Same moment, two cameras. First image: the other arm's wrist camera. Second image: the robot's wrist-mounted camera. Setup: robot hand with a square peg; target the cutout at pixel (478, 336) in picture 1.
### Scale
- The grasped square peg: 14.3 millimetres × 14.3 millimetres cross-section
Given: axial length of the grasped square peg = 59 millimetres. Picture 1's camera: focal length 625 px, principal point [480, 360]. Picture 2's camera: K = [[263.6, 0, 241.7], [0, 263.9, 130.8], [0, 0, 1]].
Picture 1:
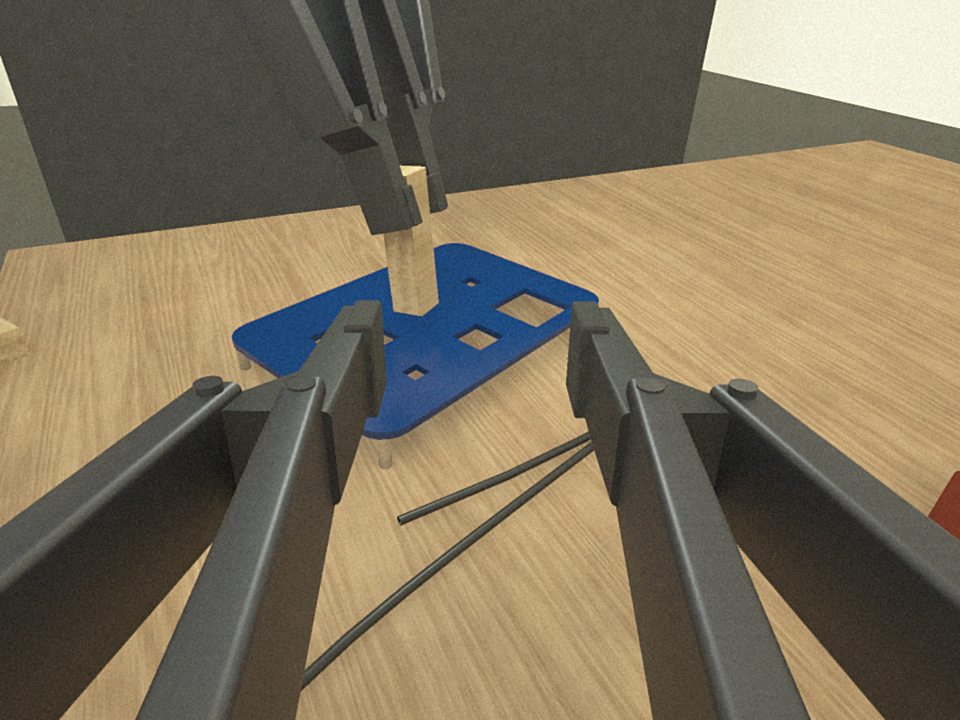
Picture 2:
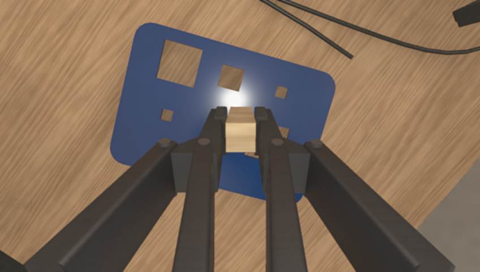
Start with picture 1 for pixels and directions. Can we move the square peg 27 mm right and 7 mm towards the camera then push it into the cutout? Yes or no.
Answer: No. Tilt the square peg's tail end 5 degrees right and 4 degrees towards the camera, pivoting on its tip. Twist it 15 degrees clockwise, as seen from its tail end. Then make that move, and guide it straight in.
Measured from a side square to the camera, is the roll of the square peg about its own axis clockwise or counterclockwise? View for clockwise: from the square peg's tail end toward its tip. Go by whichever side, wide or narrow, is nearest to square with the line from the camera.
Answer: clockwise
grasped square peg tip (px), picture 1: [416, 307]
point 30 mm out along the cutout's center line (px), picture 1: [480, 274]
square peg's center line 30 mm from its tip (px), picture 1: [408, 241]
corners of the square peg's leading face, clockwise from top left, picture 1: [393, 311], [411, 299], [438, 303], [422, 316]
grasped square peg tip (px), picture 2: [240, 116]
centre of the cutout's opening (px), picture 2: [231, 78]
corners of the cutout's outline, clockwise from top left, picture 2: [222, 63], [244, 69], [238, 92], [217, 86]
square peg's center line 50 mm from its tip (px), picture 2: [240, 133]
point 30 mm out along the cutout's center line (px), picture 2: [230, 73]
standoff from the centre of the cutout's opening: 10 mm
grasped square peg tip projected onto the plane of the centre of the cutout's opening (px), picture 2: [240, 115]
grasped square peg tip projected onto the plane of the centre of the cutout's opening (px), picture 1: [417, 328]
